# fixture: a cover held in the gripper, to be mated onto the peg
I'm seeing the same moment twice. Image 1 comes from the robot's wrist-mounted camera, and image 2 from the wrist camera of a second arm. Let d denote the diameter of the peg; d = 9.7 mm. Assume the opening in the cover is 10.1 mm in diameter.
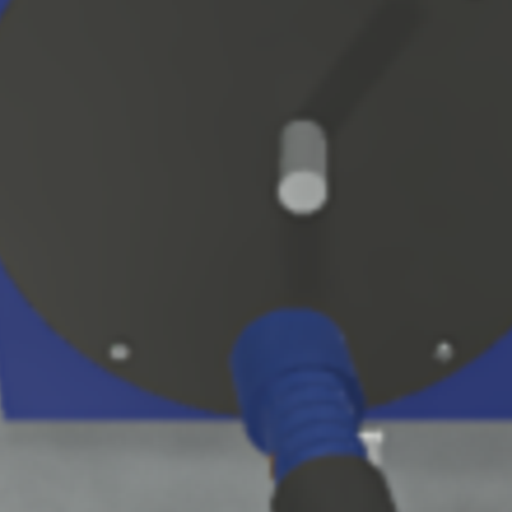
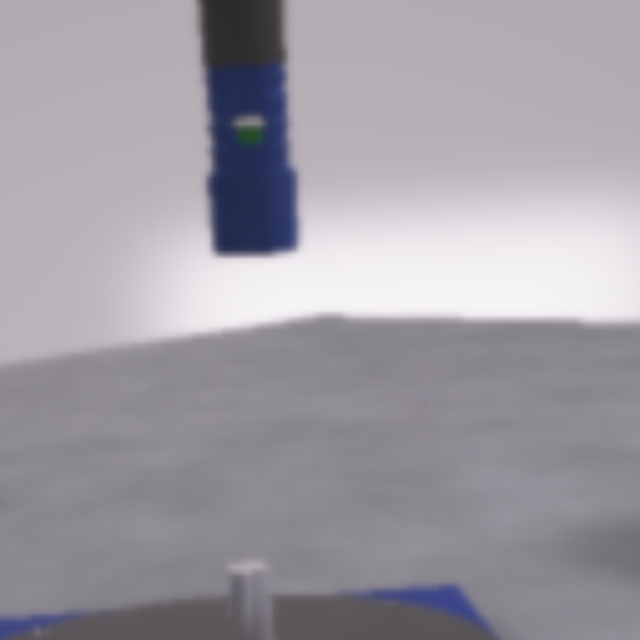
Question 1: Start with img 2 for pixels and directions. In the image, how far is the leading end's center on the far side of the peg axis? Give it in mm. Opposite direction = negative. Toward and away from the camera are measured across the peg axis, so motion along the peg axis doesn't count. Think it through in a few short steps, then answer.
Img 2: leading end at [256, 251], peg at [247, 566]
Img 1: leading end at [288, 356], peg at [303, 191]
Let g be the gap along the axis, d the offset away from img 2's camera, and s the offset to the right in img 2
s ≈ 7.2 mm
In img 2 it looks 66.8 mm out along the axis: 0.98 g + 0.2 d = 66.8
In img 1 it looks -2.5 mm across the axis (right is positive): -1.0 d + 0.01 s = -2.5
Solving: g = 67.6 mm, d = 2.6 mm
=> 2.6
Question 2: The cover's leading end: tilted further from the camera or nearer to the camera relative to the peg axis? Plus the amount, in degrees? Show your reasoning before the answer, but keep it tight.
If it were straight, the cover would be seen about 92° from end-on
It's seen about 83° from end-on
Its back end leans 92 - 83 = 9° nearer to the camera, so its leading end points further from the camera
=> 9° further
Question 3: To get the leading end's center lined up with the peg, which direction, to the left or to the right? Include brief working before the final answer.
Leading end at [256, 251], peg at [247, 566]
Gap along the axis ≈ 67.7 mm
Pushed straight on, it lands at [278, 562]
Its miss has a component of 31.0 px to the right
Scale that way ≈ 4.32 px/mm
Offset = 31.0 / 4.32 = 7.2 mm
=> left
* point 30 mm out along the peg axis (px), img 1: [303, 269]
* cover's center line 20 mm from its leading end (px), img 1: [310, 433]
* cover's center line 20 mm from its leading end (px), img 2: [249, 148]
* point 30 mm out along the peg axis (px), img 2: [236, 434]
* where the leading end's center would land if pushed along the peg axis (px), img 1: [290, 160]
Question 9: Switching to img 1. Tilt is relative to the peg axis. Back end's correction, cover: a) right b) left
b
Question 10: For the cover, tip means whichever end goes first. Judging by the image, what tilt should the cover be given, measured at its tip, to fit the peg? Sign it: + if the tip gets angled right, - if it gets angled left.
10°
